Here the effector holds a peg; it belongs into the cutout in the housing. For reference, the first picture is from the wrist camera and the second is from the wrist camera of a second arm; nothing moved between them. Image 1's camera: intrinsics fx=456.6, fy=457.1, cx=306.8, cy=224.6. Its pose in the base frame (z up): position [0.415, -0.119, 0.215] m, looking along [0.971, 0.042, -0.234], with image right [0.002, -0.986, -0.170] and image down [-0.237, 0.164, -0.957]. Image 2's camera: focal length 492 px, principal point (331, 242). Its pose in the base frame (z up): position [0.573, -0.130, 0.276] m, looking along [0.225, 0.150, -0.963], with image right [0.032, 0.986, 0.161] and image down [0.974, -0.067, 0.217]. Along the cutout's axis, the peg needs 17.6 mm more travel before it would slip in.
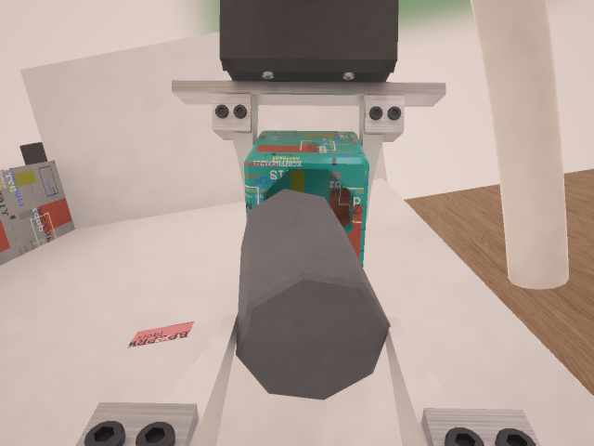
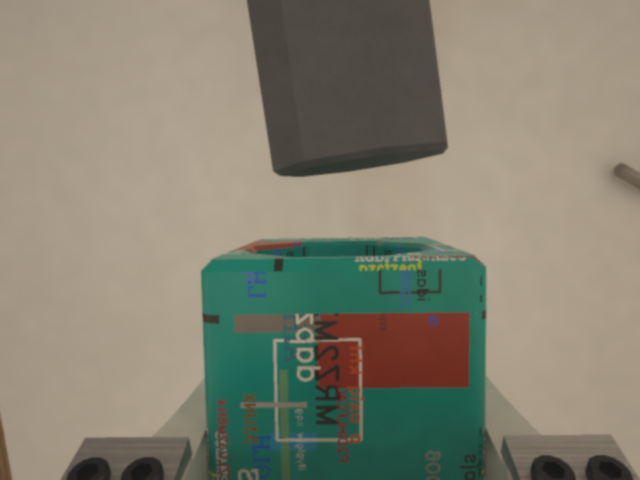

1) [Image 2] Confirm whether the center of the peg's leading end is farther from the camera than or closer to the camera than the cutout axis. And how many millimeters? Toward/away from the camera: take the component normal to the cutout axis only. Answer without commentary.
farther, 2.7 mm

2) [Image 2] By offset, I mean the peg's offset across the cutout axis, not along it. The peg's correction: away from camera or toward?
Toward the camera.
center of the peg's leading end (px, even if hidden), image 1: (292, 236)
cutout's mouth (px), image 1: (308, 213)
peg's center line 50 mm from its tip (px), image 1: (307, 309)
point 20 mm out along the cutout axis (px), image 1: (307, 232)
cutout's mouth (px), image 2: (338, 247)
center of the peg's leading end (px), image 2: (363, 164)
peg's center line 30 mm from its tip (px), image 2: (343, 22)
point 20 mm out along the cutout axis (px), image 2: (336, 152)
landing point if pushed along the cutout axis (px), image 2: (364, 246)
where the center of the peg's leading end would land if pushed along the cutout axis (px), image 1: (294, 219)

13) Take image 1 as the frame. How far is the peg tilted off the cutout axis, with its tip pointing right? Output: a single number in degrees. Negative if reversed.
-7

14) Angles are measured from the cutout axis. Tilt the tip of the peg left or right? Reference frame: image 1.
Right
